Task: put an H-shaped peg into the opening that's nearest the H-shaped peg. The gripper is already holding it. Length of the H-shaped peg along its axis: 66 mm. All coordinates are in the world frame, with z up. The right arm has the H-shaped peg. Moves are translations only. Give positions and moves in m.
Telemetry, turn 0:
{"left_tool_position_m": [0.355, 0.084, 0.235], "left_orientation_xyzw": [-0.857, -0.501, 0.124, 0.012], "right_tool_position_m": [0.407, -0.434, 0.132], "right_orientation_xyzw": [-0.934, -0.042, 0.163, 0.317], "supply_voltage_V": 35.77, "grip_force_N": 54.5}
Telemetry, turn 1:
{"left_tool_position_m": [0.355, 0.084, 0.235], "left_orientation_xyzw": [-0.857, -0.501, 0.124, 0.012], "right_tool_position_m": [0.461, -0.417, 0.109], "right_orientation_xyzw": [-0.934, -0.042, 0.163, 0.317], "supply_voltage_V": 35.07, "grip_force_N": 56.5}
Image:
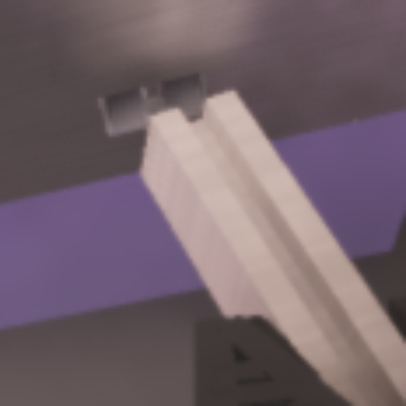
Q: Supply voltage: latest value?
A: 35.07 V

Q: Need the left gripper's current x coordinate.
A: 0.355 m

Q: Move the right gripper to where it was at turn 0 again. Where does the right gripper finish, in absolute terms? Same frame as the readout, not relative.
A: [0.407, -0.434, 0.132]
